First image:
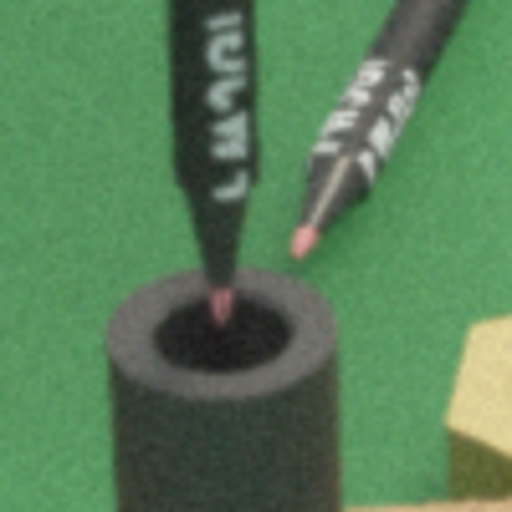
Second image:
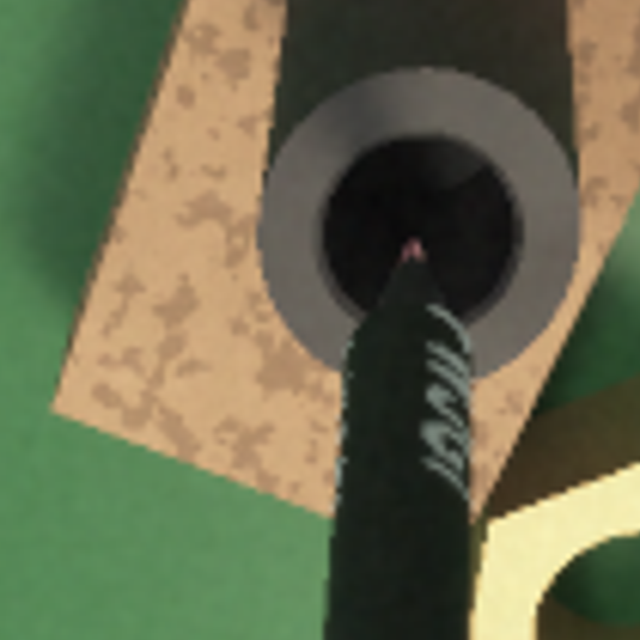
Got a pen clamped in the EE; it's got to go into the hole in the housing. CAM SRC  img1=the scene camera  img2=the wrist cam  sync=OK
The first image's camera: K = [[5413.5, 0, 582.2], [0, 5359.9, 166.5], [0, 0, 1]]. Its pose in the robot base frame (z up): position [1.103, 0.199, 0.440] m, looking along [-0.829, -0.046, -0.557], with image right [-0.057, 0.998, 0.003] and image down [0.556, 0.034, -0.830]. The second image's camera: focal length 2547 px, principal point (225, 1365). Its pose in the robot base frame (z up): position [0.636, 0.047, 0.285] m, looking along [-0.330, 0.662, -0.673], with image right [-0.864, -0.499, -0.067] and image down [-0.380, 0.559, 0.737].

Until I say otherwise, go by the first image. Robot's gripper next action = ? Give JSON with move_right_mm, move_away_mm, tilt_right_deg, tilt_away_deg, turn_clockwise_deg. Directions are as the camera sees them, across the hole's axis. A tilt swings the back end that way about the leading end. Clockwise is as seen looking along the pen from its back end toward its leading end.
{"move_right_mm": 0.0, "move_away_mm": 0.4, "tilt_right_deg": 0, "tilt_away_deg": 0, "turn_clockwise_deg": 0}
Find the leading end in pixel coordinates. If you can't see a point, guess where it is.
(221, 318)
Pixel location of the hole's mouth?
(221, 330)
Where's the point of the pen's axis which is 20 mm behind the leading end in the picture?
(216, 179)
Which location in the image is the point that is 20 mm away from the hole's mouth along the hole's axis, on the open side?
(216, 191)
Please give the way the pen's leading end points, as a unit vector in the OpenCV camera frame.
[-0.01, 0.83, 0.55]
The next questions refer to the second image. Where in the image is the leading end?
(413, 247)
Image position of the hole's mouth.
(418, 238)
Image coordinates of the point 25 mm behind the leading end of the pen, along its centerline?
(407, 392)
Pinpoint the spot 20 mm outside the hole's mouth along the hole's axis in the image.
(414, 349)
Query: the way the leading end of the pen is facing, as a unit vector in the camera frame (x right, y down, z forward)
[0.07, -0.74, 0.67]
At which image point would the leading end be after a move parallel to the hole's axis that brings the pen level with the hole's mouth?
(413, 236)
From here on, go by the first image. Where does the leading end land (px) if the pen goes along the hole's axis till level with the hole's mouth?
(221, 332)
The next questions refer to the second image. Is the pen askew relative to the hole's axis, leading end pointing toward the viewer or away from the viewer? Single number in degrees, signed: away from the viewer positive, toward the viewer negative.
0
